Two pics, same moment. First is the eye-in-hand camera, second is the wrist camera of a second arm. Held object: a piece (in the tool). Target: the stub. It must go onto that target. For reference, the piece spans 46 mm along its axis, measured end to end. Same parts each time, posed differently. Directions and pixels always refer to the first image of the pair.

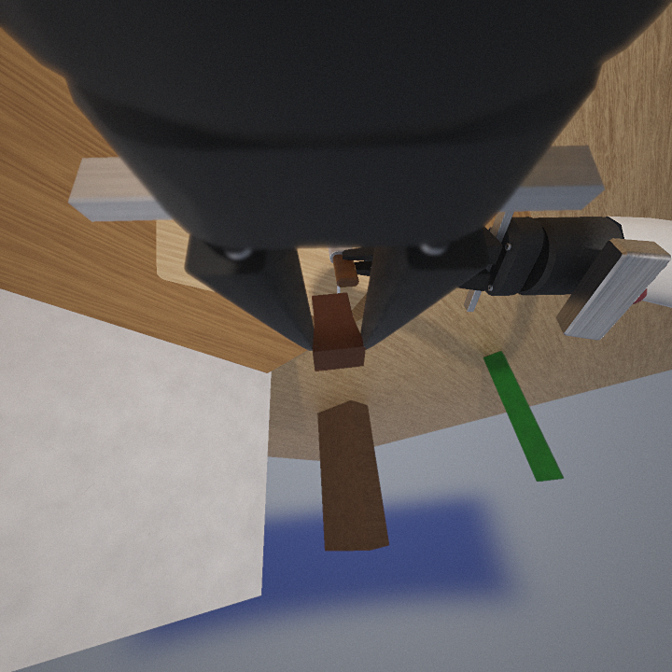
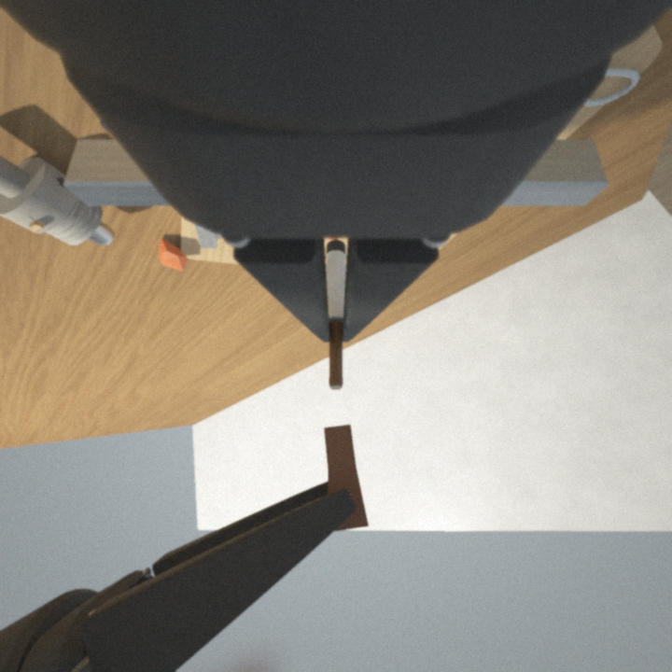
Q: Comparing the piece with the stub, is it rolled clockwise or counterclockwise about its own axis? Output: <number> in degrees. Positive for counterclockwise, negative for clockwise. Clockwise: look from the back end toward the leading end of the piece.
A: 0.0
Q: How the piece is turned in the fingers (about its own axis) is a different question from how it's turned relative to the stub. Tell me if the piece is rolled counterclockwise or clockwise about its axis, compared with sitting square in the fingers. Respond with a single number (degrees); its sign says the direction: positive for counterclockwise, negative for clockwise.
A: -0.4
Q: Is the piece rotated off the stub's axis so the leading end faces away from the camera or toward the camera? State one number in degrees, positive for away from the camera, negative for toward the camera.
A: -6.9
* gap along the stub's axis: 19.9 mm

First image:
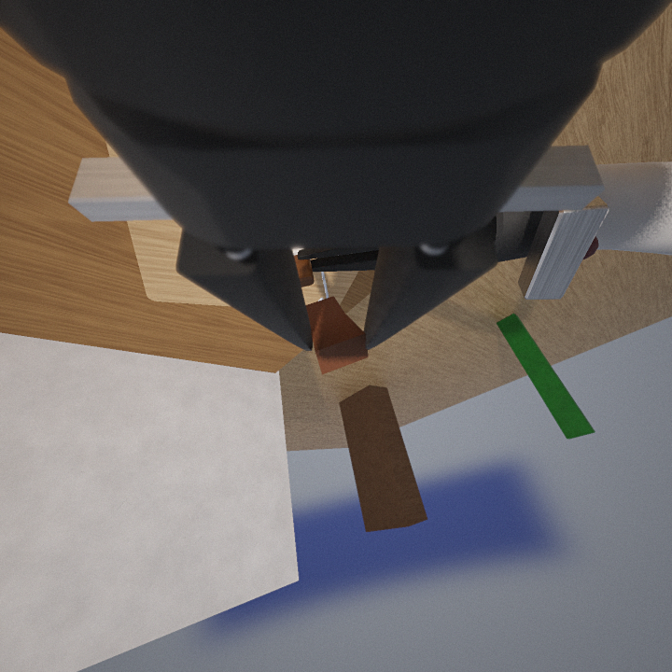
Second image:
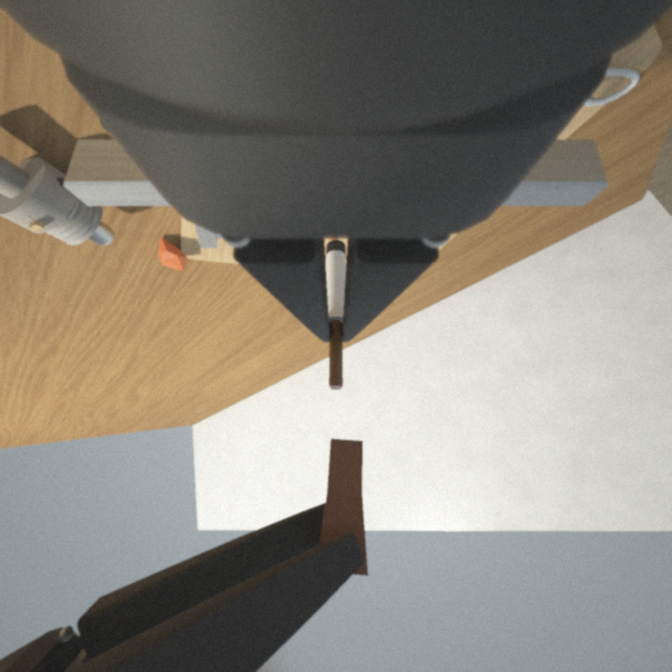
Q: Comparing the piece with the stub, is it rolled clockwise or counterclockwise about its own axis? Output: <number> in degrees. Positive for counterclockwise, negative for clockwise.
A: -1.5
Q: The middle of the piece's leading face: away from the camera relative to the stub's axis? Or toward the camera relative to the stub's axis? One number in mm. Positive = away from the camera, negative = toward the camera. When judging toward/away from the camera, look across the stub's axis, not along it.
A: 3.8
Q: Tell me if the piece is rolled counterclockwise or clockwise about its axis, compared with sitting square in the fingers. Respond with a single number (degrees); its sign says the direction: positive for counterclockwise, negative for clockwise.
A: 8.5
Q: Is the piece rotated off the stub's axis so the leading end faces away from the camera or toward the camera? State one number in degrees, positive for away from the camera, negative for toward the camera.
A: 4.7
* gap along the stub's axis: 28.5 mm

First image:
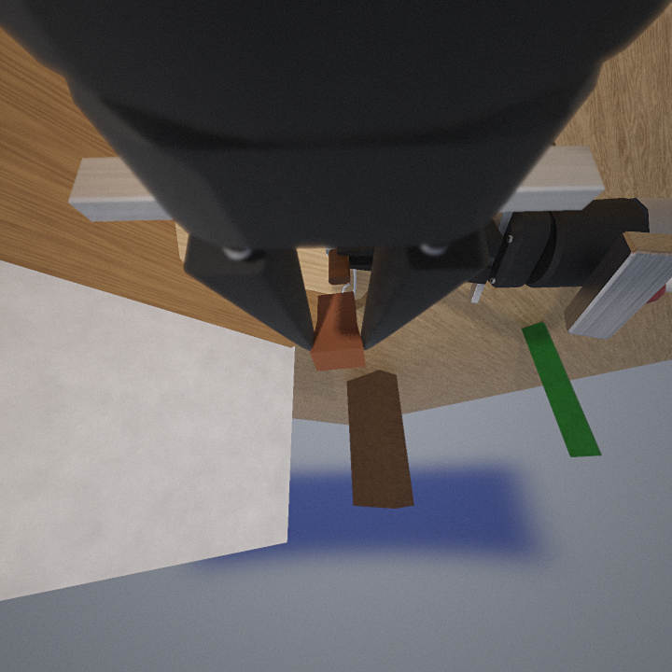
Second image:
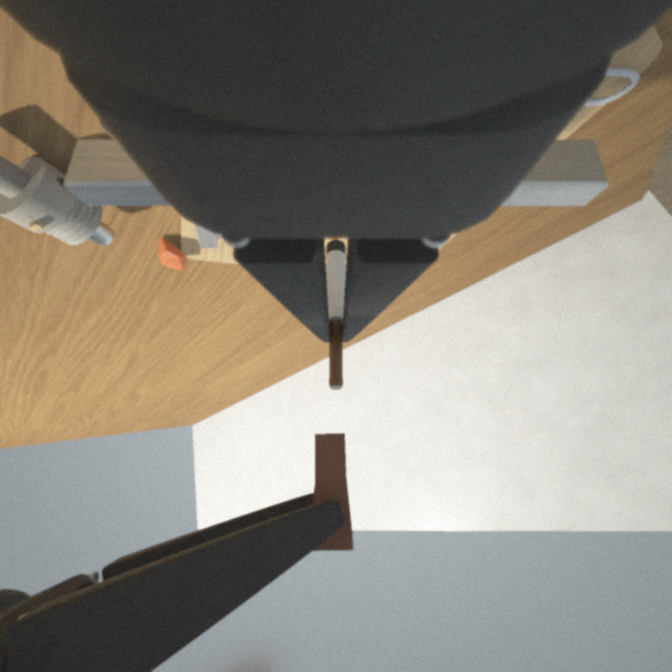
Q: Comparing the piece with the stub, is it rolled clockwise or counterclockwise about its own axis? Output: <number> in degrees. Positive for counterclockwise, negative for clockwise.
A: 2.5
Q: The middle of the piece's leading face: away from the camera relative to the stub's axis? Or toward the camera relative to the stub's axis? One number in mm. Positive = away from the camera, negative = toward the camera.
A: -2.5
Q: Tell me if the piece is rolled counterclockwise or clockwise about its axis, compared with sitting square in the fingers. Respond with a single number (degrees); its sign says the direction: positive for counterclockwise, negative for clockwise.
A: 7.5
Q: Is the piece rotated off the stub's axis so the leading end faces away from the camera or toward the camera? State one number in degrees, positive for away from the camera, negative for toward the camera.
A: -1.4
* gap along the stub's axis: 23.7 mm
